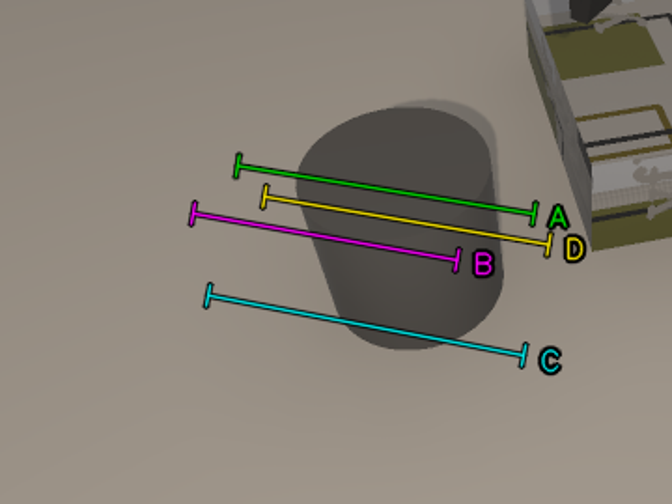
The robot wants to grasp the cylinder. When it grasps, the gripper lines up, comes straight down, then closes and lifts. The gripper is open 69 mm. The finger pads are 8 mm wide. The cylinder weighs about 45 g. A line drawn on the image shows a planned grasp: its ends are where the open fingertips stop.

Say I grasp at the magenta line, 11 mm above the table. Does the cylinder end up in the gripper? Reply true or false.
false
